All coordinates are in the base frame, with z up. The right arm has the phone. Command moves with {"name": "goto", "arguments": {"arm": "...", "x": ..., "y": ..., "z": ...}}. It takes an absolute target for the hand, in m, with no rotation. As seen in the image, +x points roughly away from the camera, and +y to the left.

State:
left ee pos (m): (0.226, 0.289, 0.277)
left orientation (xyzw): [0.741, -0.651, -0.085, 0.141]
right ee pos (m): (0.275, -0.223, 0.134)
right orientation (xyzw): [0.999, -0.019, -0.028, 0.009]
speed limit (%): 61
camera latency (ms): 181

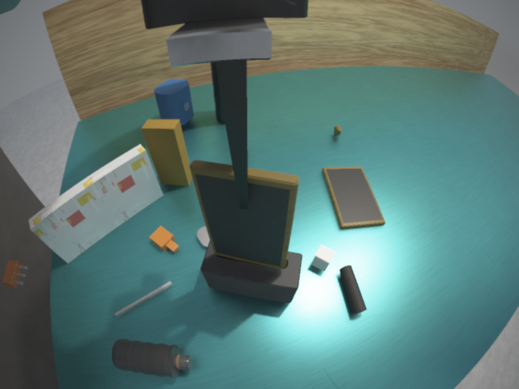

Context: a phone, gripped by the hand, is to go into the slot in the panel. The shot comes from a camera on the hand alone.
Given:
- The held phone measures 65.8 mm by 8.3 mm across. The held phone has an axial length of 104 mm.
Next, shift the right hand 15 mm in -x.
{"name": "goto", "arguments": {"arm": "right", "x": 0.260, "y": -0.223, "z": 0.134}}
